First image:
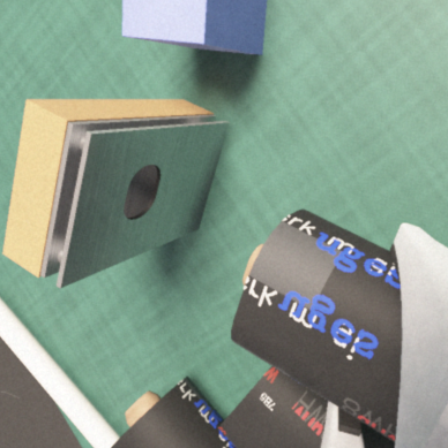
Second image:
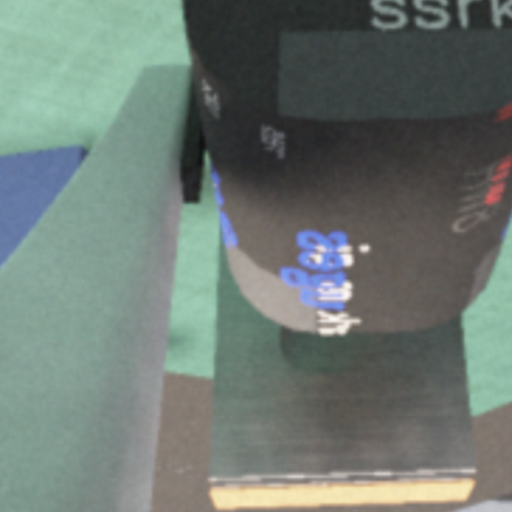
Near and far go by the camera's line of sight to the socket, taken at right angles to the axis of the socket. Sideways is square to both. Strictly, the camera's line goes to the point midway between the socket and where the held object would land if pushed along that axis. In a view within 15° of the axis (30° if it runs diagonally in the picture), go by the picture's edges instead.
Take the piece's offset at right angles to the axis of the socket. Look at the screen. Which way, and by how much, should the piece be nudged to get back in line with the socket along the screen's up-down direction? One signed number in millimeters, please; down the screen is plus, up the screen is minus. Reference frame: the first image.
-2.9 mm
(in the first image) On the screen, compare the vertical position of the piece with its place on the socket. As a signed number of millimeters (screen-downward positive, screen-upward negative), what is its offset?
+2.9 mm
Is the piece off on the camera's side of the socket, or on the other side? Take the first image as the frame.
the other side
